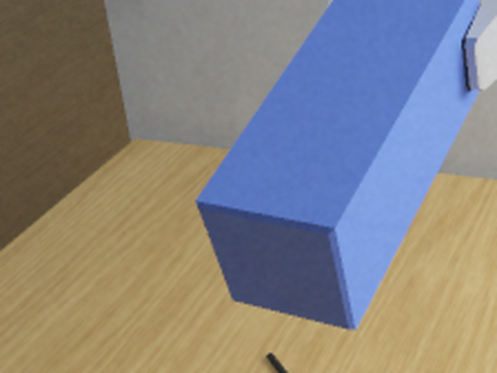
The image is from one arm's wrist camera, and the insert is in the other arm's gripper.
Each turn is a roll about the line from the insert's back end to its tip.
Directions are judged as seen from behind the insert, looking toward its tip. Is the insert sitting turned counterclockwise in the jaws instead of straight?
Yes

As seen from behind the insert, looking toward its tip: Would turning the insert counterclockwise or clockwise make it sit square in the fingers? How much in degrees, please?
4° clockwise

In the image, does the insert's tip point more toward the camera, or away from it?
Toward
